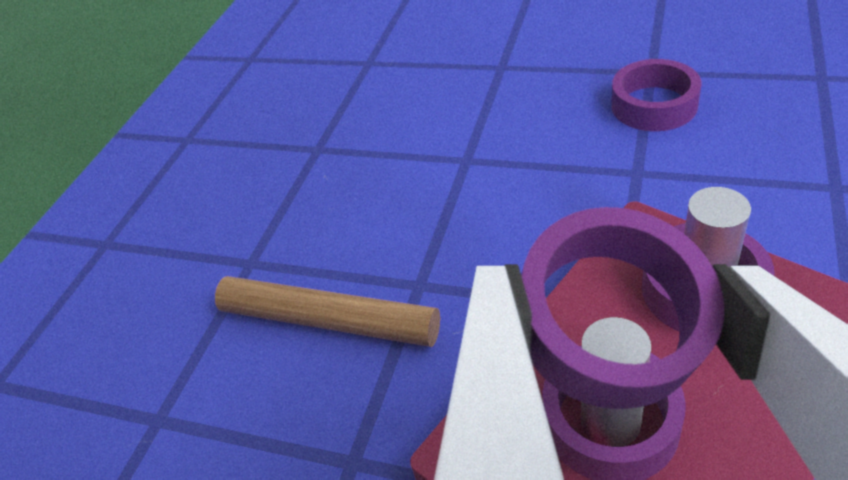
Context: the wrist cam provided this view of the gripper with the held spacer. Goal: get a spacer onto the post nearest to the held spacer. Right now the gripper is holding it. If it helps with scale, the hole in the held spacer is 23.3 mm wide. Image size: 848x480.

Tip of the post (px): (616, 344)
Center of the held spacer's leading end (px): (606, 319)
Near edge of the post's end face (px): (614, 372)
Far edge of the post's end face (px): (617, 317)
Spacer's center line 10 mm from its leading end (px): (621, 291)
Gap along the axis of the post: 24.4 mm
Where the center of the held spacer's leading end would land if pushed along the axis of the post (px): (602, 398)
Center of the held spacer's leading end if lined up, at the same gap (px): (621, 261)
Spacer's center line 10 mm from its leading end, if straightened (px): (608, 279)

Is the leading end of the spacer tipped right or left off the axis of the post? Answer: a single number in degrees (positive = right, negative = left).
-11

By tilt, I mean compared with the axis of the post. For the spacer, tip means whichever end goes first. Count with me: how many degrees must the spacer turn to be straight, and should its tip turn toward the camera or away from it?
11 degrees, toward the camera.

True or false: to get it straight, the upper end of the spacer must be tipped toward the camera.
False

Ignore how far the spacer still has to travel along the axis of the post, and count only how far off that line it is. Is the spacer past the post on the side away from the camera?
No

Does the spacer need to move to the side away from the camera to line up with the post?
Yes
